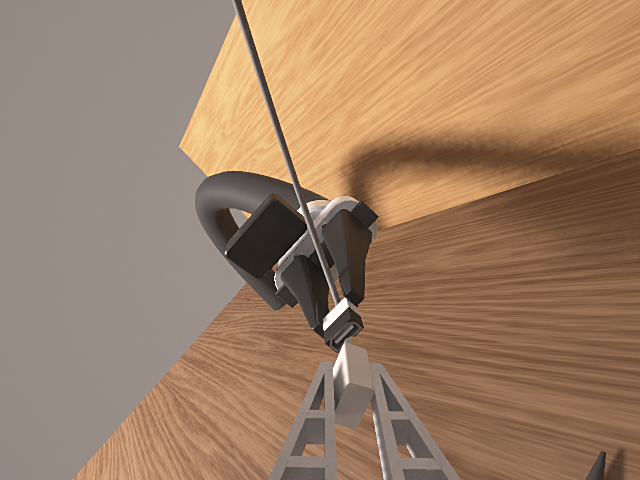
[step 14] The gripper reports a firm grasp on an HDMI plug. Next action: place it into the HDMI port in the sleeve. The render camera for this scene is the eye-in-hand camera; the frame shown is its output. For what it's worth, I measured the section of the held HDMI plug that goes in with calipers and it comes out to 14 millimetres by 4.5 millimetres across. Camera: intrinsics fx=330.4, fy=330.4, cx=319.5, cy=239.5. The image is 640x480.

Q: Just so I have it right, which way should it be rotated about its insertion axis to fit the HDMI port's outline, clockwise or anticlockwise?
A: Clockwise
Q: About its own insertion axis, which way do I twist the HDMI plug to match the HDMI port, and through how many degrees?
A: Clockwise, through 23 degrees.
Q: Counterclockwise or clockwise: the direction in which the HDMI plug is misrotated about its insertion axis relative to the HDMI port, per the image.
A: counterclockwise
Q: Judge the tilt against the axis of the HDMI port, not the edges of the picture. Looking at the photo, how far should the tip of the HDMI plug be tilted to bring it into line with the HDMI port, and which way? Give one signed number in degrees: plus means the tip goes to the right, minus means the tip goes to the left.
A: -2°
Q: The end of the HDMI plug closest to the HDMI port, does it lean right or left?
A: It leans right.
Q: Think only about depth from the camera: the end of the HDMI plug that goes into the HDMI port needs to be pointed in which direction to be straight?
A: Away from the camera
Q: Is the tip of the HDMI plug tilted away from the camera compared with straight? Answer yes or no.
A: no
